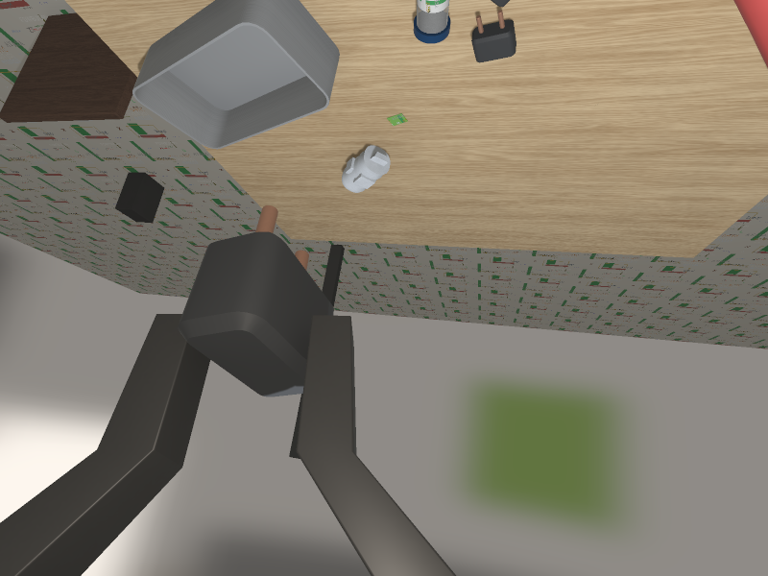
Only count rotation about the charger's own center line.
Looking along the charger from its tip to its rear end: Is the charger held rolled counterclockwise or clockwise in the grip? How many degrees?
Clockwise, 19°
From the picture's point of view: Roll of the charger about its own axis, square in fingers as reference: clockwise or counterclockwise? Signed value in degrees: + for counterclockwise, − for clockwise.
+19
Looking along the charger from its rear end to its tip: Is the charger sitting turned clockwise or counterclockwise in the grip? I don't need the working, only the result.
Counterclockwise
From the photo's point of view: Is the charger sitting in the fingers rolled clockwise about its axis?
No
